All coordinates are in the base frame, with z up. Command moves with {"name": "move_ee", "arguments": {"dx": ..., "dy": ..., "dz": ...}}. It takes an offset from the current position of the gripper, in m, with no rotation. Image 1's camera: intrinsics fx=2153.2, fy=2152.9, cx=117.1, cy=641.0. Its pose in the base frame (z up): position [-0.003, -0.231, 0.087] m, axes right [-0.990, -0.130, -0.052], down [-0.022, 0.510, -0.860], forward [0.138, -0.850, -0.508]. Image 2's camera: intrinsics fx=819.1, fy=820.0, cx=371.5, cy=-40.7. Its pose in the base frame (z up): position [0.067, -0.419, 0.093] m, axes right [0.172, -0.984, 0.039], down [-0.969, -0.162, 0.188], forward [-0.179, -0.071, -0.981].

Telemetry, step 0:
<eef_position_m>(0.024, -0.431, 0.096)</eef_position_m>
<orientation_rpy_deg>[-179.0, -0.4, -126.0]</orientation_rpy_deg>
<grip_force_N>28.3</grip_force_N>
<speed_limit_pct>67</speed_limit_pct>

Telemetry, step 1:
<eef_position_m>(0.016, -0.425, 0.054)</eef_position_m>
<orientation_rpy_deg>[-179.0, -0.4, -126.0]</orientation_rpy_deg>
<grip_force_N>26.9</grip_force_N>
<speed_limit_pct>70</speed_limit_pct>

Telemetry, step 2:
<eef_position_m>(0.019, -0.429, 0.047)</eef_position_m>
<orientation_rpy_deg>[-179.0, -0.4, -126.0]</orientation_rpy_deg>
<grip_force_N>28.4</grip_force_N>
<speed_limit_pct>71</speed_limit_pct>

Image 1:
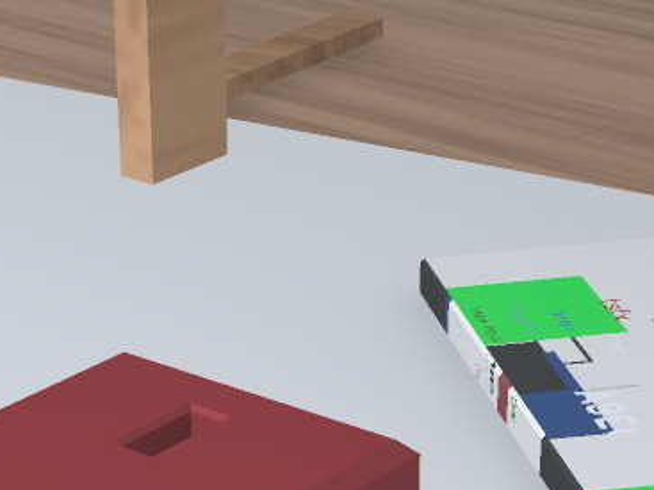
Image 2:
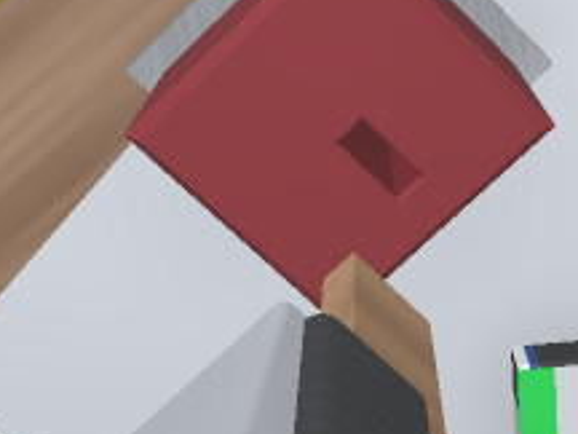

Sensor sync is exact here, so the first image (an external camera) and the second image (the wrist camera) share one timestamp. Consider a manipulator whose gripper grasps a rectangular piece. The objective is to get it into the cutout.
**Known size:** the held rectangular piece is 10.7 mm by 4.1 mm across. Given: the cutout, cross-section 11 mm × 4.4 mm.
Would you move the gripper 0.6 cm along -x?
{"name": "move_ee", "arguments": {"dx": -0.006, "dy": 0.000, "dz": 0.000}}
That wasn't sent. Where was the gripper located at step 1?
(0.016, -0.425, 0.054)
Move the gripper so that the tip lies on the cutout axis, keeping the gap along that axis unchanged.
{"name": "move_ee", "arguments": {"dx": 0.002, "dy": -0.001, "dz": 0.000}}
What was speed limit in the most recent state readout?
71%
